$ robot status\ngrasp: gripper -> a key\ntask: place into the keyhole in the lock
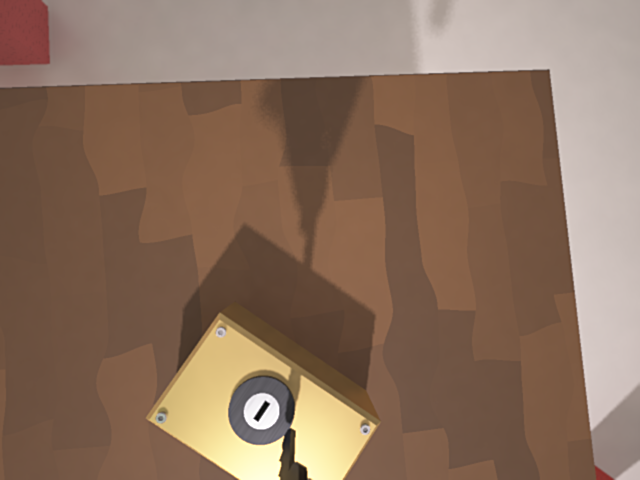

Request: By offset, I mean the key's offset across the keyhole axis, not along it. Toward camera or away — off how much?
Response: 6 mm away from the camera.
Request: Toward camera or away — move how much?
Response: 6 mm toward the camera.
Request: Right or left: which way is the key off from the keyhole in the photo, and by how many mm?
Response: Right, 12 mm
